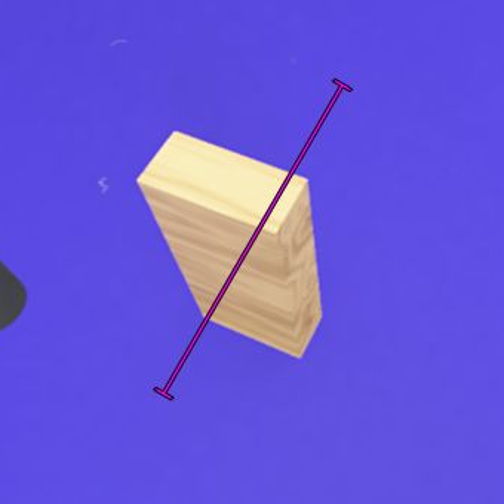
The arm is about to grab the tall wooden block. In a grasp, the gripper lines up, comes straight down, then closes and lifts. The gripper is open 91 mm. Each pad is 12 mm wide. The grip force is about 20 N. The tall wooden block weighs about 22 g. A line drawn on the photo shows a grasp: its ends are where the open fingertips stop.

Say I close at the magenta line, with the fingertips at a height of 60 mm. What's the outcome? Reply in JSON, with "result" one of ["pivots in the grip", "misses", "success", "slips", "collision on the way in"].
{"result": "success"}
